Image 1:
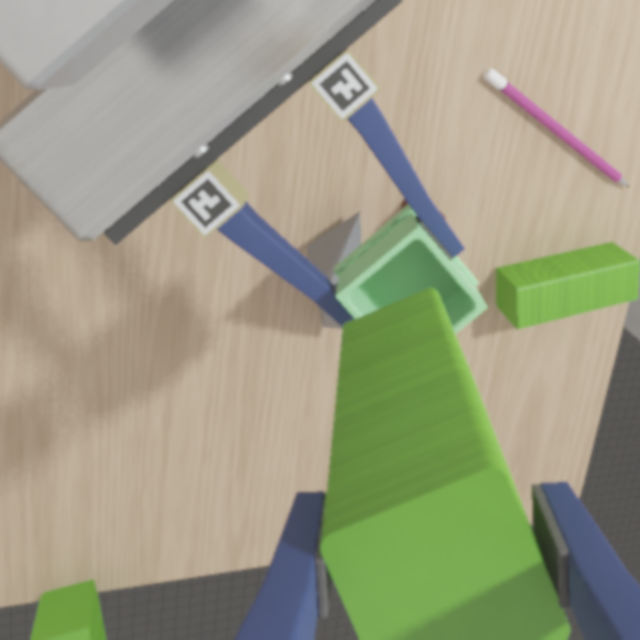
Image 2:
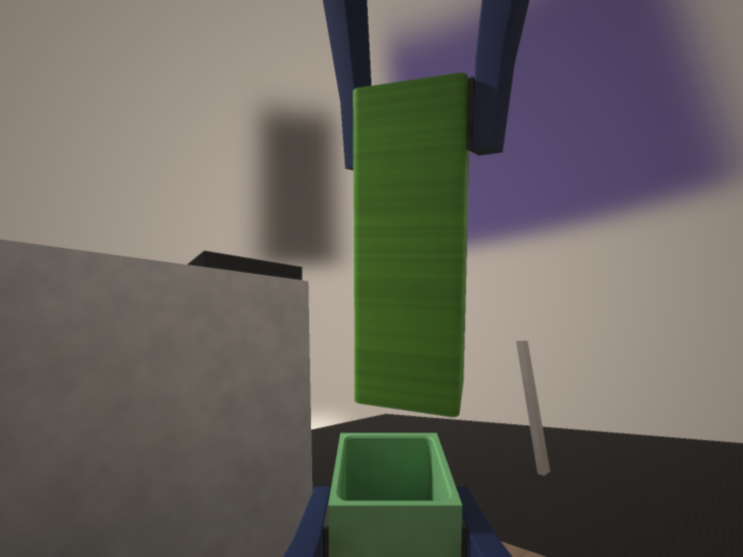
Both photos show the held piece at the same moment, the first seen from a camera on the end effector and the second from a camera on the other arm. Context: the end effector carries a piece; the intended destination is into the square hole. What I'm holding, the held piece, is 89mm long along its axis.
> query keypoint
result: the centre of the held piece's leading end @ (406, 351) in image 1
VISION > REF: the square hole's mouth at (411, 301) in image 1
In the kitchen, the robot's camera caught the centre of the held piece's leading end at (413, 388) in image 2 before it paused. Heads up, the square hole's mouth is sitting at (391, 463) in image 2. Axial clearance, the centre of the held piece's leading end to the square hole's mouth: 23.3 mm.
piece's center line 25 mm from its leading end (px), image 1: (413, 392)
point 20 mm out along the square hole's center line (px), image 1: (417, 323)
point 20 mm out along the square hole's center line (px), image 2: (391, 403)
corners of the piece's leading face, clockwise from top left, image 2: (380, 368), (464, 377), (459, 418), (352, 402)
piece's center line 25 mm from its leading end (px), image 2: (414, 312)
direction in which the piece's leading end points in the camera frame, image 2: [0.00, 1.00, 0.09]
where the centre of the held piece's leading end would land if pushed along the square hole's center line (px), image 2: (412, 456)
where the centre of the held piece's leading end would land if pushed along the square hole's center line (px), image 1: (402, 323)
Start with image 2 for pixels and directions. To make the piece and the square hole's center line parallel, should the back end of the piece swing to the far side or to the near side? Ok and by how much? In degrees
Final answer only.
0°
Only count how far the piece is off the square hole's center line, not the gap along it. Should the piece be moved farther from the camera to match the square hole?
No
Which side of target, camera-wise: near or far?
Far.
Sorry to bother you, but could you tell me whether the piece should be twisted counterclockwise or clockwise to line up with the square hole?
Counterclockwise
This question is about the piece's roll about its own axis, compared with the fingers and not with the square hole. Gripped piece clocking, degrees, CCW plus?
+20°
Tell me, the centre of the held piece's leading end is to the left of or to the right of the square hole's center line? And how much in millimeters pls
6.8 mm right
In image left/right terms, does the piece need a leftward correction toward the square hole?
Yes
